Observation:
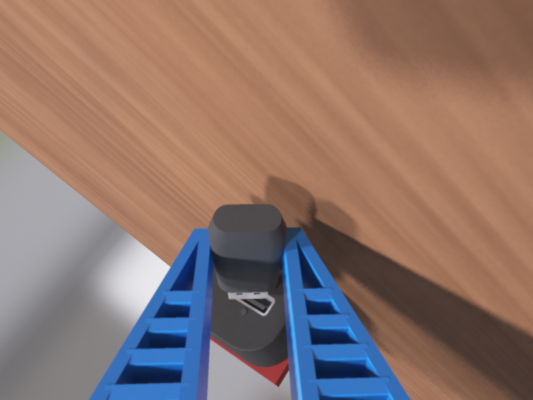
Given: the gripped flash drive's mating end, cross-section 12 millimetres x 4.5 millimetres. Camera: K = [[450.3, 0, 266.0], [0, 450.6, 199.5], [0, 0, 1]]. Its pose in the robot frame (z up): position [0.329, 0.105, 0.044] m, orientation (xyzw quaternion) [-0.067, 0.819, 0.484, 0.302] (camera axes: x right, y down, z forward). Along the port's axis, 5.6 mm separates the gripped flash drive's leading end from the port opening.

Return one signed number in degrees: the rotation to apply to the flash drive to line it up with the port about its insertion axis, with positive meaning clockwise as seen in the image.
36
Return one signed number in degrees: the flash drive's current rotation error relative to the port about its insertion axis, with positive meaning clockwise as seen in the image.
-36
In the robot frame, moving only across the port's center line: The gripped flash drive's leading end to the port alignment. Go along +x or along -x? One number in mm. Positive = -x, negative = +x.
0.0
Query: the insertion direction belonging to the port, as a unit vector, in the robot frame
[-0.10, 0.99, 0.00]
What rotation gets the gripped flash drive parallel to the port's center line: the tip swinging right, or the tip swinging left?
right
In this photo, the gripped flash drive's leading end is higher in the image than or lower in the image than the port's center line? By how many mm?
0.2 mm lower
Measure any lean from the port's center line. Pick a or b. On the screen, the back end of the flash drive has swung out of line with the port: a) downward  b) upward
a
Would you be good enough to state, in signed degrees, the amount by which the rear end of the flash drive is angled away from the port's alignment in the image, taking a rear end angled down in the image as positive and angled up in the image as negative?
+7°
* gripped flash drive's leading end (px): [248, 291]
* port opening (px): [253, 298]
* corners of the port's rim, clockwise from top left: [243, 283], [273, 300], [264, 314], [234, 295]
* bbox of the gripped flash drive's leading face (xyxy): [228, 284, 267, 299]
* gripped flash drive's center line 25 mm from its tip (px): [247, 264]
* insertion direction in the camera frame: [0.26, 0.56, 0.78]
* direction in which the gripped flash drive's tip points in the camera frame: [-0.03, 0.47, 0.88]
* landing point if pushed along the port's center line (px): [253, 298]
